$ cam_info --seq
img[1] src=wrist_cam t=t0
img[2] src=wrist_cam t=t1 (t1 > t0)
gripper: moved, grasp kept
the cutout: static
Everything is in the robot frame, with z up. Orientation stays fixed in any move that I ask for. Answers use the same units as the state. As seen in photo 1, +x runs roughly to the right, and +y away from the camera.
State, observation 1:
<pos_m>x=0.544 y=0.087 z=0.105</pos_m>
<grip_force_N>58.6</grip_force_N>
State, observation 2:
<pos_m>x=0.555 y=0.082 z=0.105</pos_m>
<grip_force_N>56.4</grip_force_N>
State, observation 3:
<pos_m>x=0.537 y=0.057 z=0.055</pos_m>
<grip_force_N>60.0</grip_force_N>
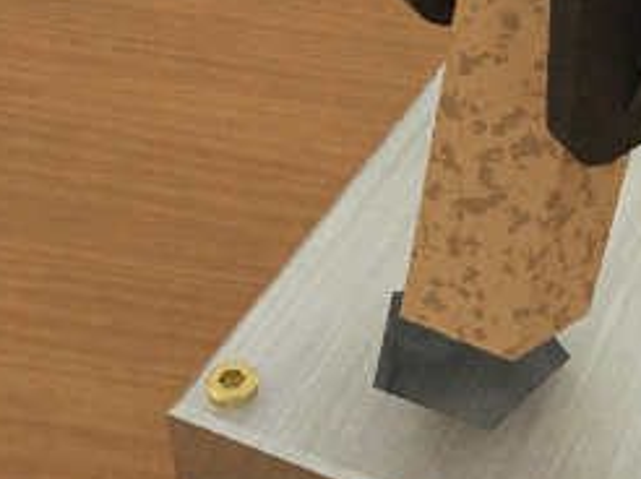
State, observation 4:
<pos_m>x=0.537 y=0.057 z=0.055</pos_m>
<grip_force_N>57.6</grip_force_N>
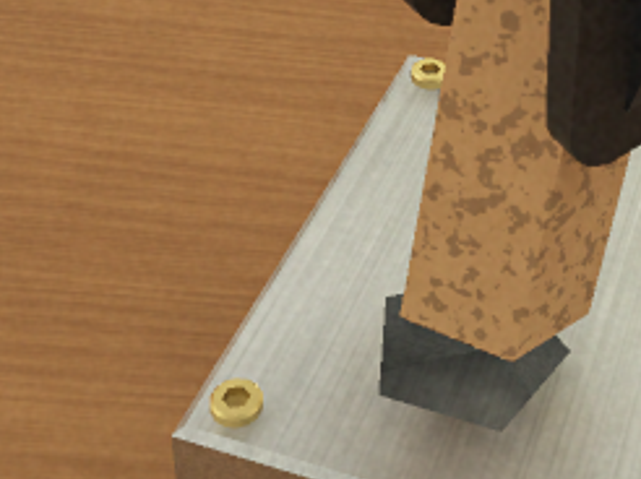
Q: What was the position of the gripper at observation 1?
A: x=0.544 y=0.087 z=0.105
